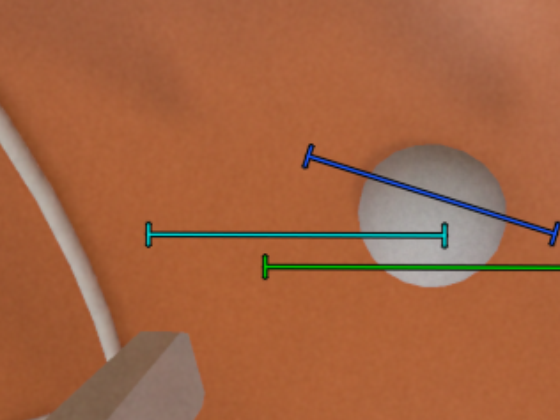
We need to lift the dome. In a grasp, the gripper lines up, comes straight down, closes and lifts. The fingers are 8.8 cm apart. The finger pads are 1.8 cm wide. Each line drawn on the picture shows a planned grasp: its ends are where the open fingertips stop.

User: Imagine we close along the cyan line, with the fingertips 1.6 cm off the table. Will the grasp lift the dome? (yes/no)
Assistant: no
